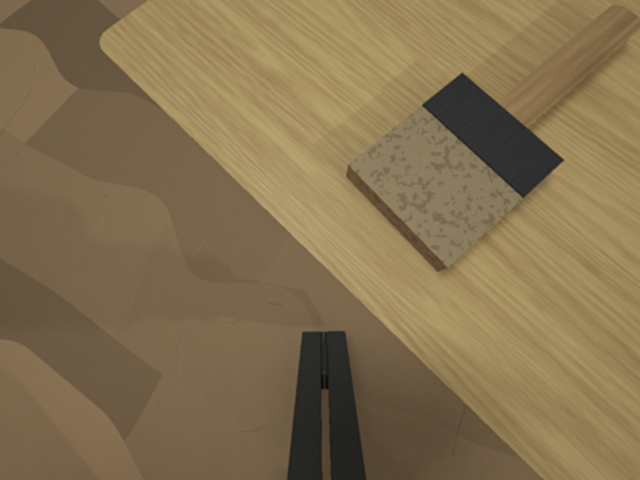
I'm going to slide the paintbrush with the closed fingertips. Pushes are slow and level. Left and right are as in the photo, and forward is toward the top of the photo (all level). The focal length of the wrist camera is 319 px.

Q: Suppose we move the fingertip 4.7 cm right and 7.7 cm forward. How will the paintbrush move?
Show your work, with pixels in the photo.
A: The push goes from (323, 339) to (429, 159).
In the photo, it goes mostly up.
The center of mass is at (490, 134).
The push's line passes left of the center of mass.
Pushing up, left of the center of mass, turns it clockwise.
Answer: It slides, and turns clockwise by about 5° (seen from above).

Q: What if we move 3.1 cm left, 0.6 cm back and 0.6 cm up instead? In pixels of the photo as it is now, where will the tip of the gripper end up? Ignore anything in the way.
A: (239, 358)
